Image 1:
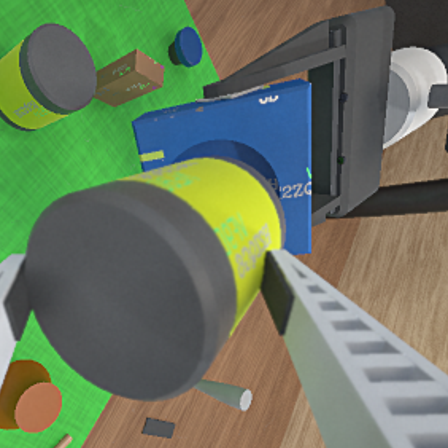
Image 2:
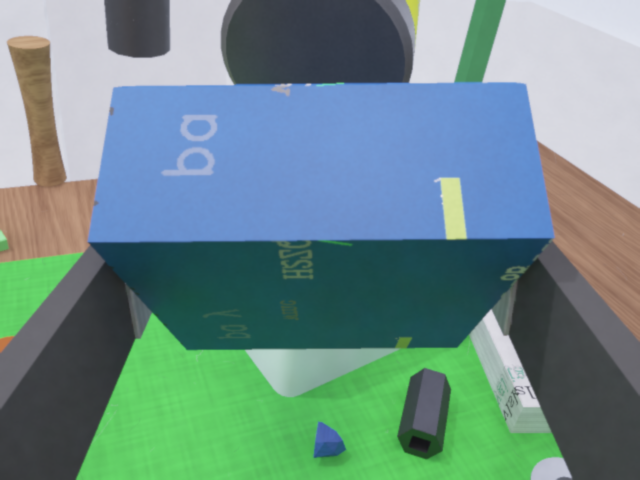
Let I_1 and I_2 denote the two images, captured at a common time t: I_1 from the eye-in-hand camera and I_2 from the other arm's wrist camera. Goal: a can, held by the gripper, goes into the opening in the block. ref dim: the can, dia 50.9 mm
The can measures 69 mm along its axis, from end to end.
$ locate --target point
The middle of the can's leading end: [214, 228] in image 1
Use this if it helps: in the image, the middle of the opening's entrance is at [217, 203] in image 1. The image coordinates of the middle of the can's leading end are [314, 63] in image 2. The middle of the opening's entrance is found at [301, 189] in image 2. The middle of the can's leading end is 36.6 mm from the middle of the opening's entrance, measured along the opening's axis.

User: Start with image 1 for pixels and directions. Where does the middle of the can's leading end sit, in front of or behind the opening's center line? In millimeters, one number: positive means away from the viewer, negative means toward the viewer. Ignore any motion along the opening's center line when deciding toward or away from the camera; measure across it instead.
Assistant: -3.2

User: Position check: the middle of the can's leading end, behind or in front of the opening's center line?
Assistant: in front

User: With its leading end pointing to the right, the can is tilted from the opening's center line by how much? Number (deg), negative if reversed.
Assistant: 18

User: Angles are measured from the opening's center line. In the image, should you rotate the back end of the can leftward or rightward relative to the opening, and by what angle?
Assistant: Rightward, 18°

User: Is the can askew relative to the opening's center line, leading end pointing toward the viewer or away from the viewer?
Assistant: away

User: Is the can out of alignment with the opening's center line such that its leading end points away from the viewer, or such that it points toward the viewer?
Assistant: away
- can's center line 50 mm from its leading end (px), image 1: [147, 278]
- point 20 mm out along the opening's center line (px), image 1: [215, 219]
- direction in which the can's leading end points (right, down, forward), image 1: [0.48, -0.38, 0.79]
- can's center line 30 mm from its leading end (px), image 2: [331, 5]
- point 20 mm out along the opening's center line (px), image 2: [301, 118]
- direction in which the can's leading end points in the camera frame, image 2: [-0.16, 0.75, -0.64]
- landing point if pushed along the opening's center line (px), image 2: [314, 187]
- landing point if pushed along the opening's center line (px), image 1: [218, 196]

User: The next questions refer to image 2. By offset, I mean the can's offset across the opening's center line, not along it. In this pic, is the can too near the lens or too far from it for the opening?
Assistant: Too near
